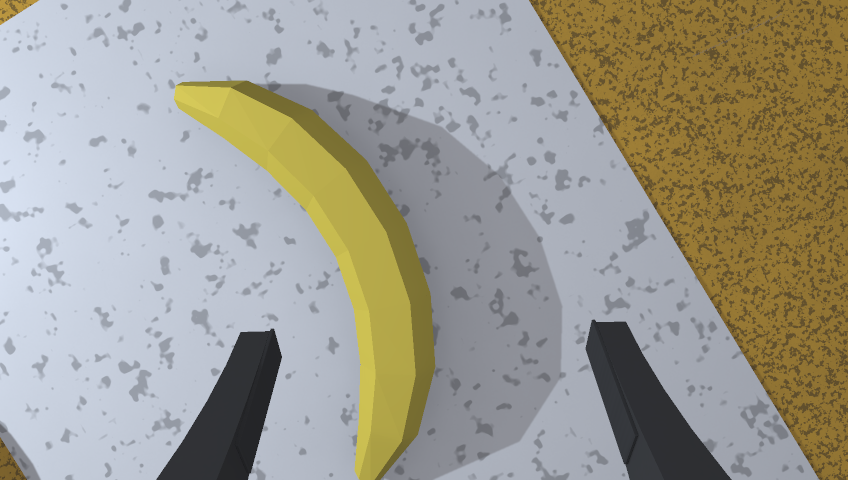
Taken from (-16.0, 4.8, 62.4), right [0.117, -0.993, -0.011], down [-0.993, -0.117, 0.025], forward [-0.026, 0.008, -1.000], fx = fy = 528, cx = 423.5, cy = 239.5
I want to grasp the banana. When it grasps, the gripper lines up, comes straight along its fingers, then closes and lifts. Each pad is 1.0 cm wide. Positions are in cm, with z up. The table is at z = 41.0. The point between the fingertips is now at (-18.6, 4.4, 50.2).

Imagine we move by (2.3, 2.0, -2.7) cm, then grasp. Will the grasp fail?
Yes
